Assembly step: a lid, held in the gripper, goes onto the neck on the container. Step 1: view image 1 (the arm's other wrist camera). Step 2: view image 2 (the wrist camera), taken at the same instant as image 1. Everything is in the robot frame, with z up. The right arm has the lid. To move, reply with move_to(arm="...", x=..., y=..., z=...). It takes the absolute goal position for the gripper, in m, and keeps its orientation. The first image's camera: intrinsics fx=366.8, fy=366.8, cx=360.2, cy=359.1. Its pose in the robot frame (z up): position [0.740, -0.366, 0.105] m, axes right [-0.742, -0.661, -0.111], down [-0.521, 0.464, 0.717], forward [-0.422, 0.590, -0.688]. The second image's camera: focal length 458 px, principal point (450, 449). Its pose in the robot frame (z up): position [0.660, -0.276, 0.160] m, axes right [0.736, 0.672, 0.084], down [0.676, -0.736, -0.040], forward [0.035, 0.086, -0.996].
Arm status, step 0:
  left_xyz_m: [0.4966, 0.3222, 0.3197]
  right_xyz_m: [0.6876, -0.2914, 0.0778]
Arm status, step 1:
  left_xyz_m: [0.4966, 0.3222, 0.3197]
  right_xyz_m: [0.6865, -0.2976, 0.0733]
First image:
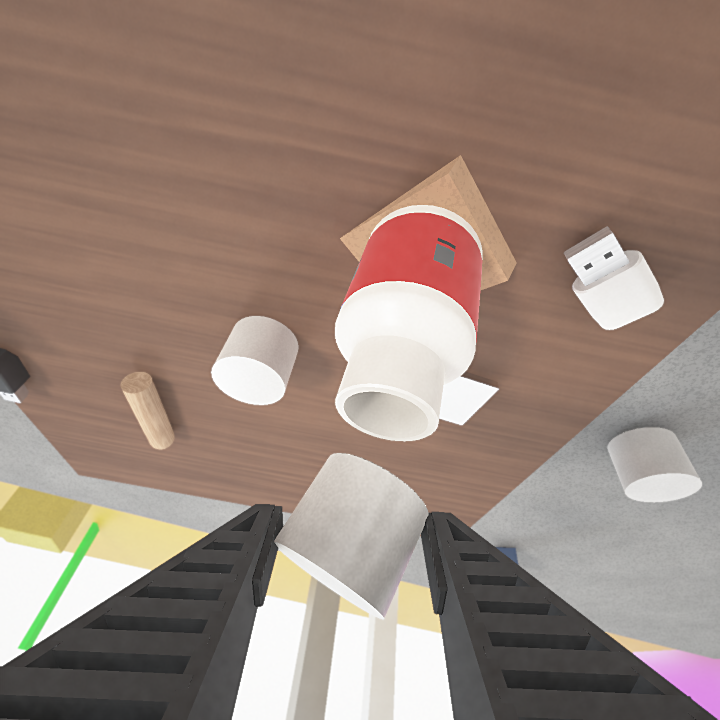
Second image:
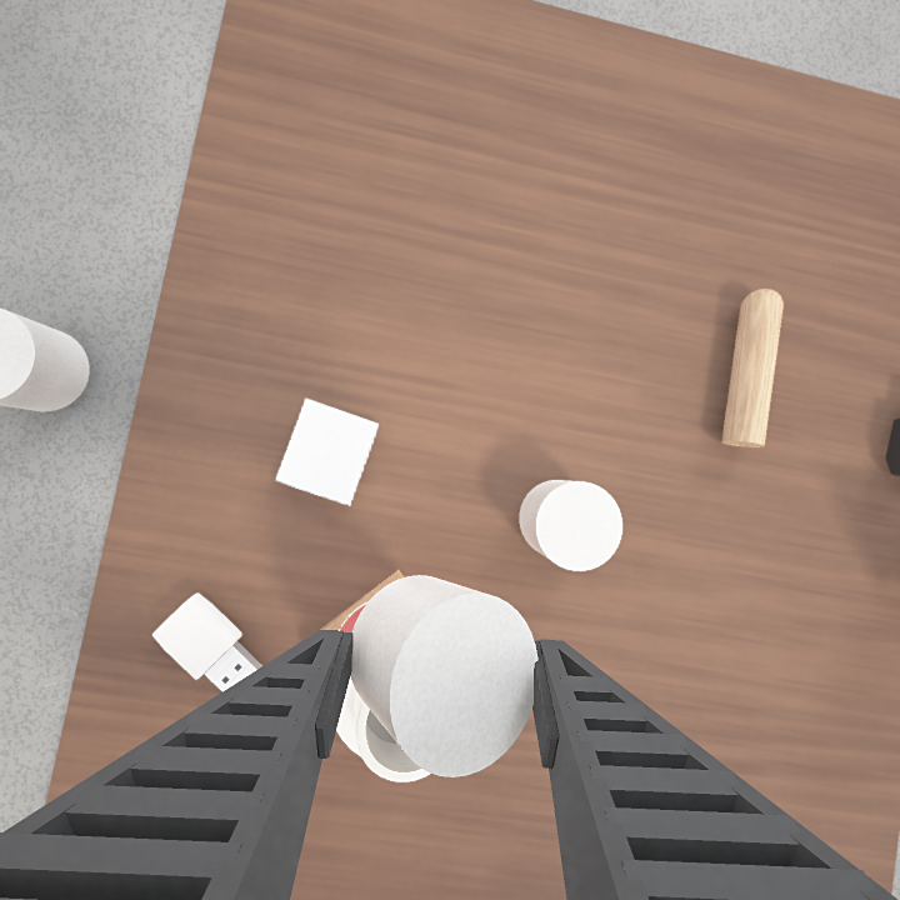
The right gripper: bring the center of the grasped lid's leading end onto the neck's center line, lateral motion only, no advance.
move_to(arm="right", x=0.6993, y=-0.3112, z=0.0752)
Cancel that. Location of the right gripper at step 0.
[0.6876, -0.2914, 0.0778]
